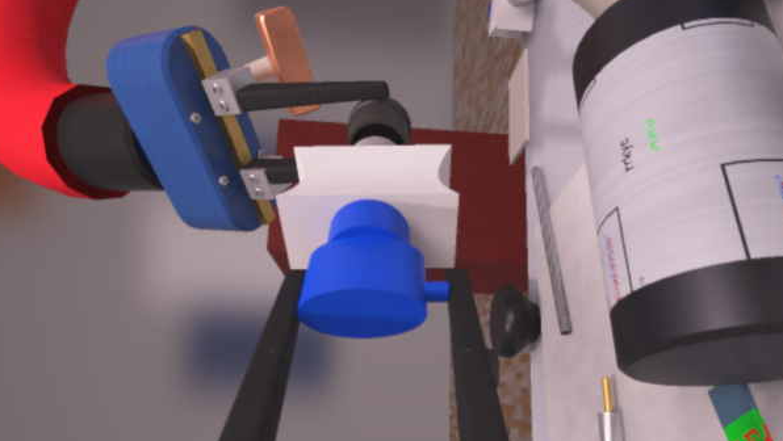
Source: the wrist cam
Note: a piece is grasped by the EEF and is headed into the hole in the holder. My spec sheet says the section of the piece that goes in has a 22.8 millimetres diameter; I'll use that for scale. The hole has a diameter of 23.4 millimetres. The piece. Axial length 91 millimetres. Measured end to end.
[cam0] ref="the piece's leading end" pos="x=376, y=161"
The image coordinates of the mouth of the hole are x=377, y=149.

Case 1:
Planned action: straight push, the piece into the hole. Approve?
Yes. It's lined up and straight, so push it straight in.
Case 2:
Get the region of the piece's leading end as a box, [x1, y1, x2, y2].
[350, 136, 402, 184]
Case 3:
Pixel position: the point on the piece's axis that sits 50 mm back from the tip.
x=370, y=230
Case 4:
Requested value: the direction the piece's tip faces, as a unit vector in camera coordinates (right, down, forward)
[0.00, -0.65, 0.76]
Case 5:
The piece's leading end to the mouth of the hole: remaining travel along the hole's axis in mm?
10 mm
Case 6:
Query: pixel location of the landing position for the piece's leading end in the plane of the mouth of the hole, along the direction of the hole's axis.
x=377, y=150
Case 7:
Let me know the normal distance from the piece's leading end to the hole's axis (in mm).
0 mm
